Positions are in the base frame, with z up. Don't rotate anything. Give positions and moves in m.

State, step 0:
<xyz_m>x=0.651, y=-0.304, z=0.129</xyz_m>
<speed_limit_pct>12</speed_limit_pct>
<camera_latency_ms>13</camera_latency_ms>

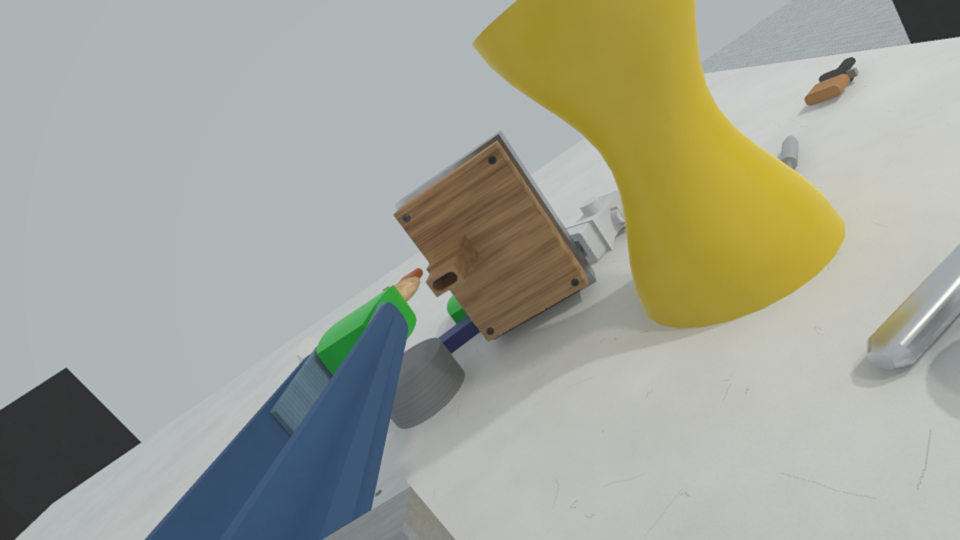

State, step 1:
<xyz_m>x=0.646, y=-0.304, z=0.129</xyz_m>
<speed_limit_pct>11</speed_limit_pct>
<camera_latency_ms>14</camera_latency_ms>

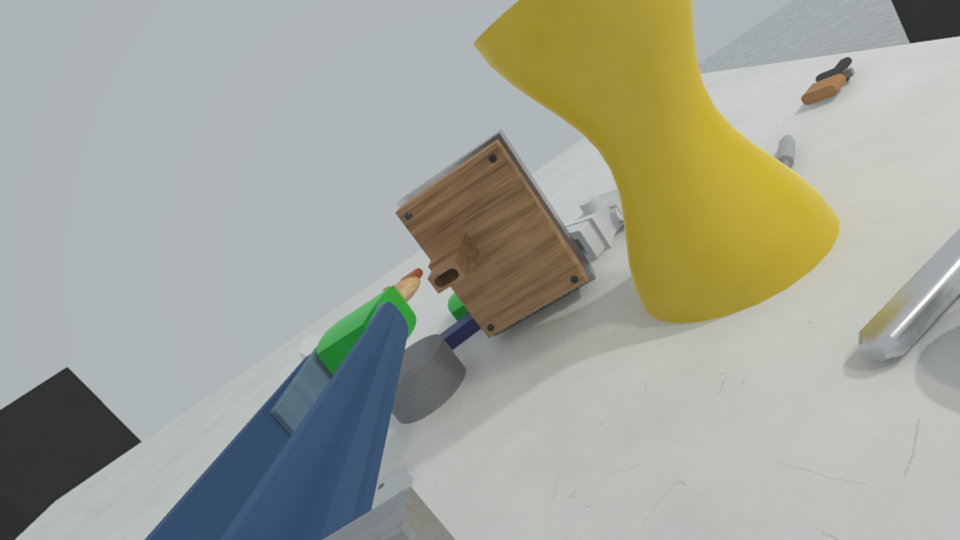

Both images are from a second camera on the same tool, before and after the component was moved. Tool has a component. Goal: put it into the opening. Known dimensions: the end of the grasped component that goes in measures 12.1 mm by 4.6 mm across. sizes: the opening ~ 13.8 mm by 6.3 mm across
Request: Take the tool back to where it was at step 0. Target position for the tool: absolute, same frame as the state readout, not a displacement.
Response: x=0.651, y=-0.304, z=0.129

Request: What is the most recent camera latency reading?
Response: 14 ms

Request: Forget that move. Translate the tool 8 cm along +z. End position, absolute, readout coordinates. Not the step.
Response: x=0.646, y=-0.304, z=0.209
